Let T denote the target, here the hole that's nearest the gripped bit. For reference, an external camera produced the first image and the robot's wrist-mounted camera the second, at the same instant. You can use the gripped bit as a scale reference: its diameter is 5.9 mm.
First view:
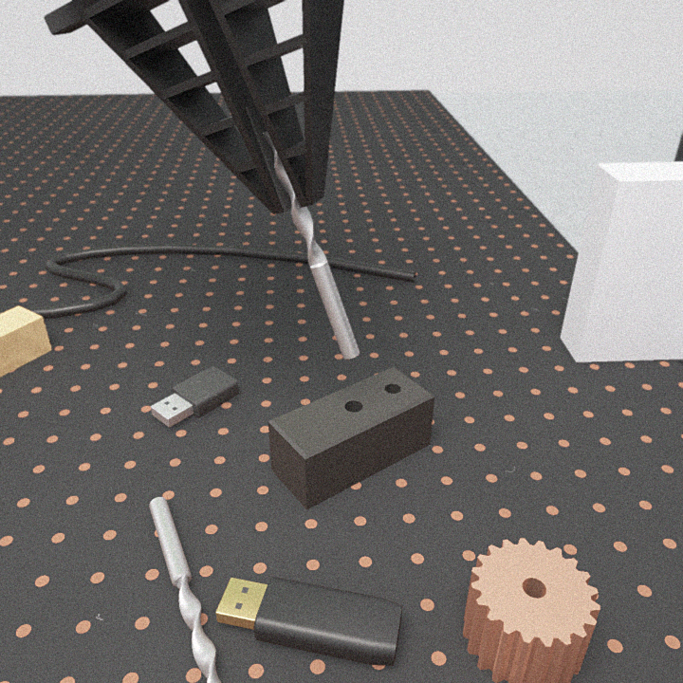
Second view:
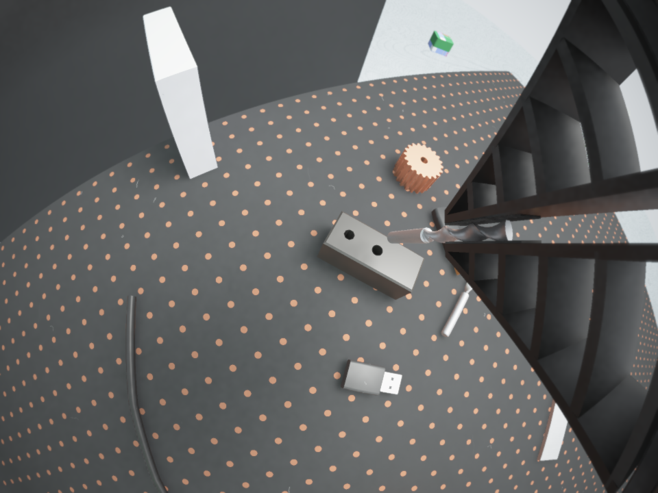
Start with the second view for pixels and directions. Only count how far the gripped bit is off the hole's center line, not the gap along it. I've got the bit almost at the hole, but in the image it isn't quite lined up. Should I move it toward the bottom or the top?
top

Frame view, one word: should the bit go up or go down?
up

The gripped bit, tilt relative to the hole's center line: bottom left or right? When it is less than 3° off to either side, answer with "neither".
neither

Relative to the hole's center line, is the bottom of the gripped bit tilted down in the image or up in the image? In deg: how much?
Up, 21°

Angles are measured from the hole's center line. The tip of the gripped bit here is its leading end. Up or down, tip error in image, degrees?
Up 21°

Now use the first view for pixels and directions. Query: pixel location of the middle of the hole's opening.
x=353, y=406

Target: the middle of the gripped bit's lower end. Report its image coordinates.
x=351, y=356

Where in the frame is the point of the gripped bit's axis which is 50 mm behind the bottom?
x=301, y=217

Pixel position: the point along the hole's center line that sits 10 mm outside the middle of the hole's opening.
x=354, y=383

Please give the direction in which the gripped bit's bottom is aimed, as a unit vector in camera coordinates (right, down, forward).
[0.32, 0.87, 0.37]

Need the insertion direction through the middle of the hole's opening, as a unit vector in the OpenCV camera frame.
[0.00, 0.85, 0.53]

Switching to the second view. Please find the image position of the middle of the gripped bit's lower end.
x=392, y=237

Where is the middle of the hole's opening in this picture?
x=377, y=250

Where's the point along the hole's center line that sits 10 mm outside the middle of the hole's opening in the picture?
x=383, y=243

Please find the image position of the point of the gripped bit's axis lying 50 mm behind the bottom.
x=450, y=234

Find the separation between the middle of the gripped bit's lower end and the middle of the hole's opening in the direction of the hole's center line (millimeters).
21 mm

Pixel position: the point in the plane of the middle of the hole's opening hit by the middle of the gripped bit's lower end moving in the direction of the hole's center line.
x=377, y=252

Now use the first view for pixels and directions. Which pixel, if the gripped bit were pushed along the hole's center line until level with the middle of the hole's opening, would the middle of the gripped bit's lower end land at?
x=351, y=405

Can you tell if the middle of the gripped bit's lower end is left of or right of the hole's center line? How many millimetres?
Left, 1 mm

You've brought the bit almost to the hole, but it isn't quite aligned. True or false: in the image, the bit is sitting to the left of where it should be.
True

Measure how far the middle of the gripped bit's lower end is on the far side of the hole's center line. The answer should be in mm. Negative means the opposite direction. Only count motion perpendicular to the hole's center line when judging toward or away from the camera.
0

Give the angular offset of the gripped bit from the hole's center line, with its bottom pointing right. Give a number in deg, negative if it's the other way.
19
